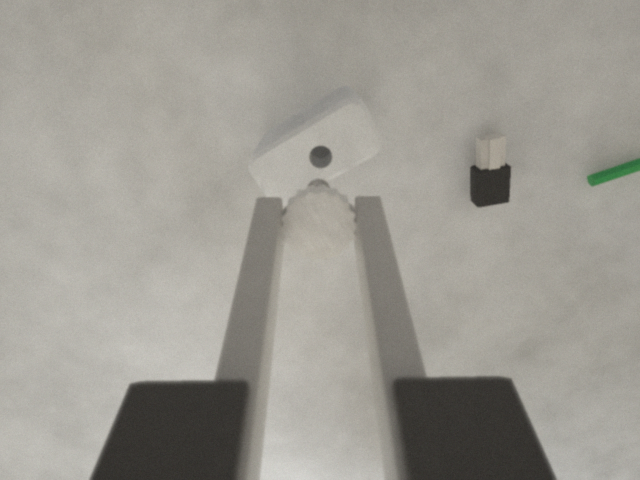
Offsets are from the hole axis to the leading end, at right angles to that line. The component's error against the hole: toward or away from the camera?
Away

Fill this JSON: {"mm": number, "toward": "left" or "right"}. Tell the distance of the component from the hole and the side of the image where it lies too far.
{"mm": 1.0, "toward": "left"}
